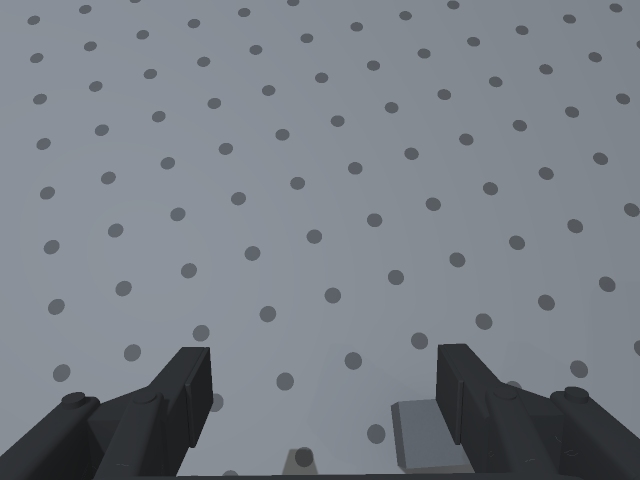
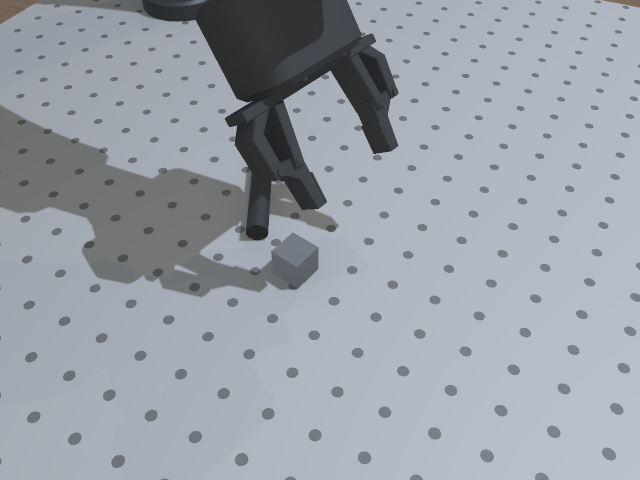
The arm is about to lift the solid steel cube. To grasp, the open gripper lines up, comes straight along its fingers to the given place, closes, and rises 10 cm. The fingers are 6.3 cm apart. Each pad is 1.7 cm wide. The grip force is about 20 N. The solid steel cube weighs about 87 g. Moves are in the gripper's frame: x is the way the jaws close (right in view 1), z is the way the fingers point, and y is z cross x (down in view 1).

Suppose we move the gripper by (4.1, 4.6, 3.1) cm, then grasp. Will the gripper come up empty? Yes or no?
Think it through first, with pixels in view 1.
Open fingertips: (350, 446) and (523, 445)
Their height above the table: 1.7 cm
Way in: clear.
The fingers overlap it by 0.8 cm from their tips.
Width at the pads: 2.2 cm
Once gripped, the pads press on it head-on.
Weight: about 87 g
Center of mass: (427, 432)
The pads can hold that.
Answer: No

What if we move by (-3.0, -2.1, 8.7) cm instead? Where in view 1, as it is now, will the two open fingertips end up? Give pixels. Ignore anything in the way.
(186, 238) and (326, 236)

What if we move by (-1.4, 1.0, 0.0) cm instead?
(163, 406) and (384, 403)

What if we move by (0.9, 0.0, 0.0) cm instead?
(243, 374) and (467, 371)

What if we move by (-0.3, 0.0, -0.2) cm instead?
(199, 378) and (427, 375)
